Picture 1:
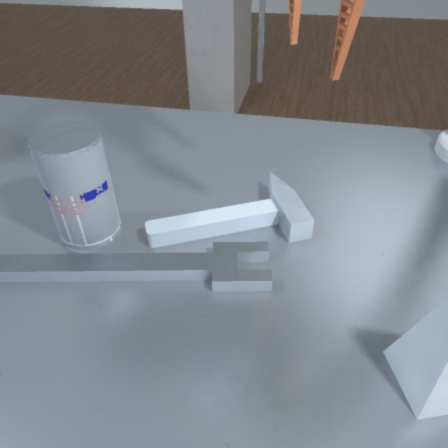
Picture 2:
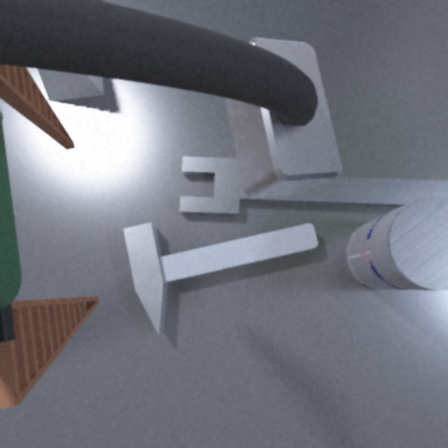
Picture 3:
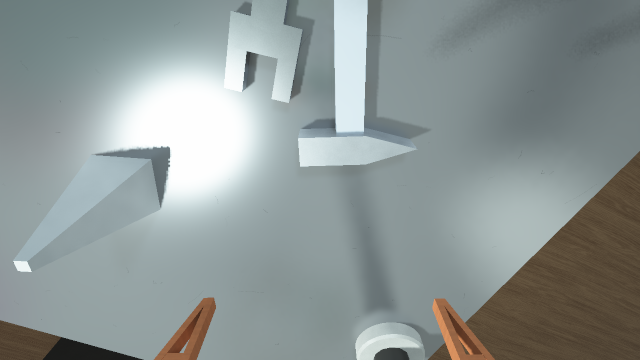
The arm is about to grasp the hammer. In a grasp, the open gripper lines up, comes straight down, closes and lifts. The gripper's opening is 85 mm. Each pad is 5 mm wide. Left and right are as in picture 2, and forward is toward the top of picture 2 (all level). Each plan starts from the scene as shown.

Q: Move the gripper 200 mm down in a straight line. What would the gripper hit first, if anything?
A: The hammer

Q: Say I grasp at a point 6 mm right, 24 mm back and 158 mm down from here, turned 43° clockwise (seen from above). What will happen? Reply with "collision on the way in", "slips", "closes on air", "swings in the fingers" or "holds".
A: closes on air

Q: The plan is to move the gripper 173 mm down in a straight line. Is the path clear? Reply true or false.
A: false

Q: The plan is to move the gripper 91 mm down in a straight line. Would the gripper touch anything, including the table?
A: No.

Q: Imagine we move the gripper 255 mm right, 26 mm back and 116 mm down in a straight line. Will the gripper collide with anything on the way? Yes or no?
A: Yes
